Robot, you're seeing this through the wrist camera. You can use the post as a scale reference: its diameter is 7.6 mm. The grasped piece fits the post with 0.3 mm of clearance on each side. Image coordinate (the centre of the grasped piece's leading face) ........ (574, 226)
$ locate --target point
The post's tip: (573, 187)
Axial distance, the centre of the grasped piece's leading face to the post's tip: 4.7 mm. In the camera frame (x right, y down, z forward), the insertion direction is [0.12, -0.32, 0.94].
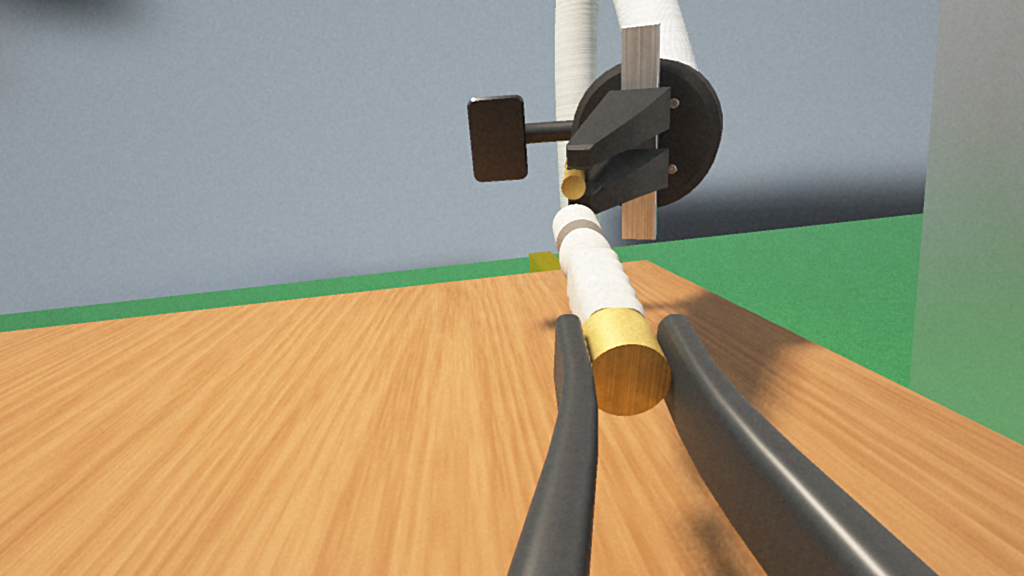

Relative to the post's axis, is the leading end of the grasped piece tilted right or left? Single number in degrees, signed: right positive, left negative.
-7

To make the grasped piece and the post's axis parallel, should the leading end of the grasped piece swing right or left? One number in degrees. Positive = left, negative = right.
-7

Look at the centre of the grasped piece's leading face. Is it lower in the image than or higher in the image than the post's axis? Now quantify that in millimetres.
11 mm lower

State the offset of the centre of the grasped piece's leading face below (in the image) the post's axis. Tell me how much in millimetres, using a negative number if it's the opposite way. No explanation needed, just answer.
11

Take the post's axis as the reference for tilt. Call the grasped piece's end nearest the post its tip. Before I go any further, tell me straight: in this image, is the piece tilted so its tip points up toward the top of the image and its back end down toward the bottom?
Yes

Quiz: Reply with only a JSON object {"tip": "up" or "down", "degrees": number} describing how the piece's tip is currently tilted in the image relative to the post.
{"tip": "up", "degrees": 6}

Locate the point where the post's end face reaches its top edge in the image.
(573, 175)

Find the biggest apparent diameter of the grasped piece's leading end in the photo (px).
45

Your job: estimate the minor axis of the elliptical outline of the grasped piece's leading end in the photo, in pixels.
42

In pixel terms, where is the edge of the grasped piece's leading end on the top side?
(576, 204)

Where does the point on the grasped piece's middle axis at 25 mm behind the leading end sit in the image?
(584, 255)

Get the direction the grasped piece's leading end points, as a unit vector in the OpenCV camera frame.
[0.00, -0.42, 0.91]

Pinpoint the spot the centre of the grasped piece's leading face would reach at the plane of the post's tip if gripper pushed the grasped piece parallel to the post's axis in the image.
(575, 223)
